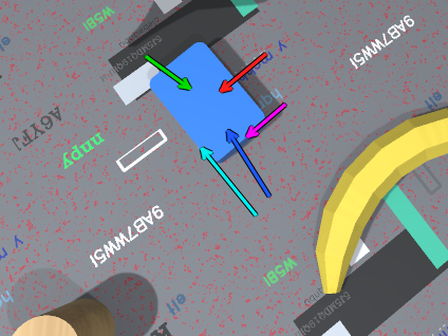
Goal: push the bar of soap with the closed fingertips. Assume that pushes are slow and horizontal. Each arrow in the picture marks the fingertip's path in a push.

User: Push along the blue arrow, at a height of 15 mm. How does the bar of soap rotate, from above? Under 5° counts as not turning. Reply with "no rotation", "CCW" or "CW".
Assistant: no rotation
